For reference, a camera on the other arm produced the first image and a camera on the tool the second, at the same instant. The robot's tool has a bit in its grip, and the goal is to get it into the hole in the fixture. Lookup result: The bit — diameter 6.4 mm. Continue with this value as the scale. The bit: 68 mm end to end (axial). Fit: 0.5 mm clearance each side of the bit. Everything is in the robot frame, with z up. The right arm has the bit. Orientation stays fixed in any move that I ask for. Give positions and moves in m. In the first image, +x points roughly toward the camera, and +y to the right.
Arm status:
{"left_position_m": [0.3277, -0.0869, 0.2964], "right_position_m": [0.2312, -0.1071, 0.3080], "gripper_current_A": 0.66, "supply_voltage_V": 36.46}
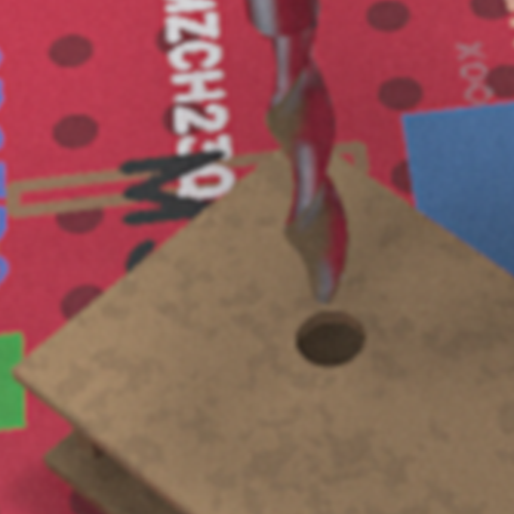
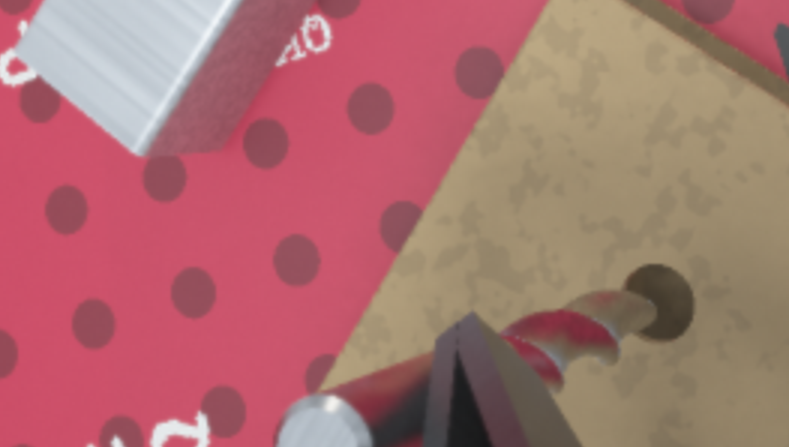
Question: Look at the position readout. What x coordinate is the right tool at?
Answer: 0.2312 m
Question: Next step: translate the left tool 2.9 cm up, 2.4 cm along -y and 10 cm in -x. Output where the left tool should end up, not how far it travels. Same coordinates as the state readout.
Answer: [0.2277, -0.1109, 0.3254]
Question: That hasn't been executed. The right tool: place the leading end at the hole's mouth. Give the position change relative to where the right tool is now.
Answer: [-0.0003, -0.0001, -0.0106]
